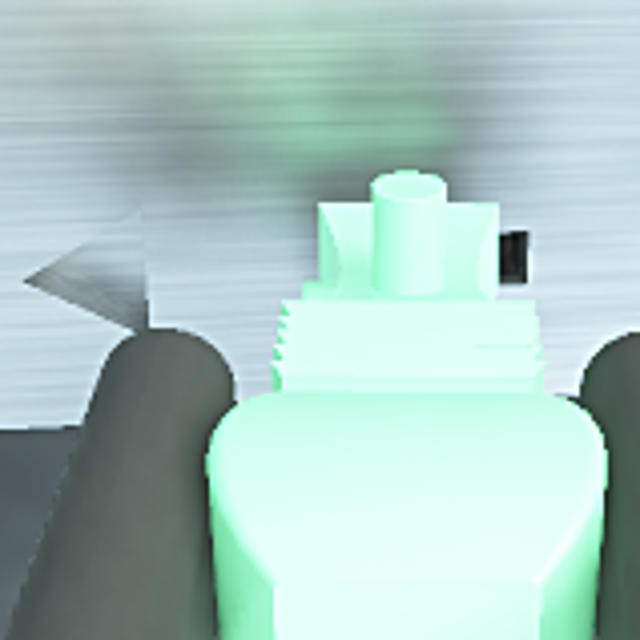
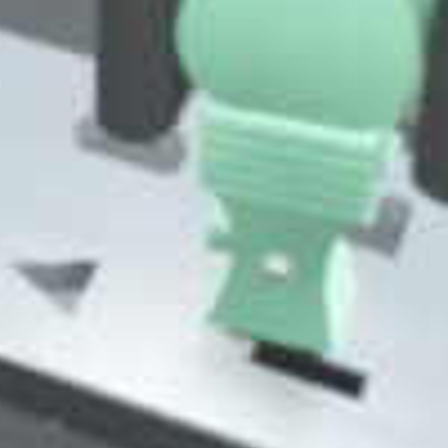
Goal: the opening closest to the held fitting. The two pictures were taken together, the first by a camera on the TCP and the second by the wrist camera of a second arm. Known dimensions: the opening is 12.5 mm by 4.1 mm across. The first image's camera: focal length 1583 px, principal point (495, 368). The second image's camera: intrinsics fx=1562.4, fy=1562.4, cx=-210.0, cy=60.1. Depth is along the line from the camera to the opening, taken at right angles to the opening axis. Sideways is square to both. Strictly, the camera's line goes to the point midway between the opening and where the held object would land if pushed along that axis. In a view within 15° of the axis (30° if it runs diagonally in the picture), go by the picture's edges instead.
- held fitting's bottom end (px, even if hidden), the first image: (409, 245)
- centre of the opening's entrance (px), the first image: (455, 261)
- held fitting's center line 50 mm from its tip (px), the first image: (407, 566)
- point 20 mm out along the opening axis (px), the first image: (494, 352)
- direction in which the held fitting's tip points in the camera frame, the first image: [-0.05, -0.47, 0.88]
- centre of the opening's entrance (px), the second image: (308, 368)
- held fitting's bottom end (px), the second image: (277, 336)
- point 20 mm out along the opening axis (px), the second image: (348, 246)
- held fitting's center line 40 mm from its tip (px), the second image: (304, 71)
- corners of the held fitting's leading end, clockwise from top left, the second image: (234, 316), (326, 339), (321, 356), (228, 333)
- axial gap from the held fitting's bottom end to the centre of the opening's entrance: 1.2 mm
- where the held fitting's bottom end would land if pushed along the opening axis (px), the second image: (275, 343)
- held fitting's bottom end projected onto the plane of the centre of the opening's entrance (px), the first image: (407, 240)

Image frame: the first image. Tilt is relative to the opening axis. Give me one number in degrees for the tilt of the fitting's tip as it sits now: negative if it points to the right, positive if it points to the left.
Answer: -8°

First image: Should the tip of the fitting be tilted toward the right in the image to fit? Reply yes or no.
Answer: no

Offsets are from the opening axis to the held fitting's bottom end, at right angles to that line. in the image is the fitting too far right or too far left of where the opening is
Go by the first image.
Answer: too far left

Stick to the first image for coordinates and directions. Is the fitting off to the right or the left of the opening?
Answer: It's off to the left.

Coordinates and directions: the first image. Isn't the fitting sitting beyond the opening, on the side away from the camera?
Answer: No

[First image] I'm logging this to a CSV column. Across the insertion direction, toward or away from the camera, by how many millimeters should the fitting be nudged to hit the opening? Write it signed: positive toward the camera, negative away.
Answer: -3.6

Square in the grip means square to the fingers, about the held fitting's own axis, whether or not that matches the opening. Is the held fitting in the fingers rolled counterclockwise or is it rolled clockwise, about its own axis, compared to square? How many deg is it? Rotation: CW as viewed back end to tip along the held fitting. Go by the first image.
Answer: 0 degrees

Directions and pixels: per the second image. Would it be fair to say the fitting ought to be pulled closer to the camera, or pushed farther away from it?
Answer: pulled

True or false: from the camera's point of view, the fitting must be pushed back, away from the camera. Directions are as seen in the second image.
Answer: False
